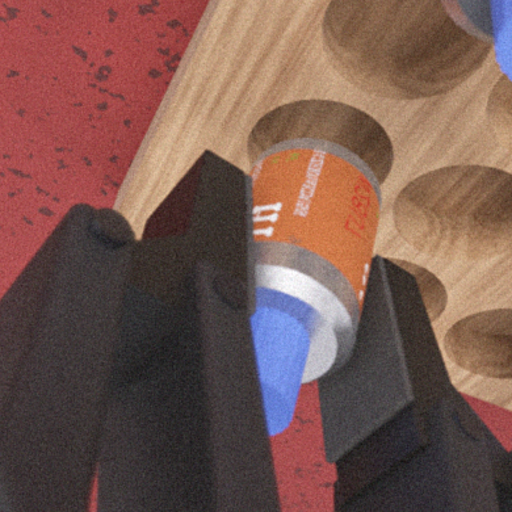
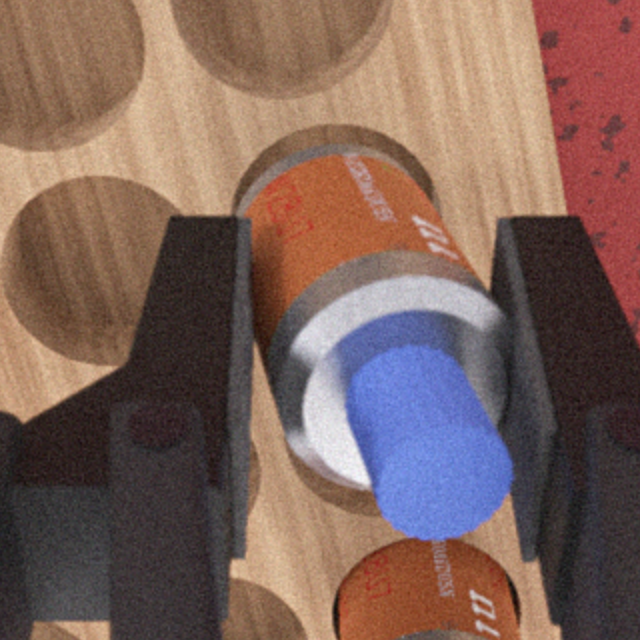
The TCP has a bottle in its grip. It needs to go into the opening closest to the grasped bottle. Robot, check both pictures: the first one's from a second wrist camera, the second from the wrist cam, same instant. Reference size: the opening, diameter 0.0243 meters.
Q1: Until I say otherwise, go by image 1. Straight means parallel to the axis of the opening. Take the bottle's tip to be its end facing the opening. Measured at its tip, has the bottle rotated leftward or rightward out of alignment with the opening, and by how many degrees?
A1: Rightward, 6°

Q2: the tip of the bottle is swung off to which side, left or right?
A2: right

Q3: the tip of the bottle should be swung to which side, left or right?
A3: left

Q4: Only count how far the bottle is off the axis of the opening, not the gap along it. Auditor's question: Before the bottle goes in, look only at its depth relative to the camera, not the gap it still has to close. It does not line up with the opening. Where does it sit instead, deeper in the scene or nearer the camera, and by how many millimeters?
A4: Deeper in the scene, 2.0 mm

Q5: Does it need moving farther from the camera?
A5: No.

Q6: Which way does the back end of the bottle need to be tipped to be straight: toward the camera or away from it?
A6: The back end needs to be tipped away from the camera.
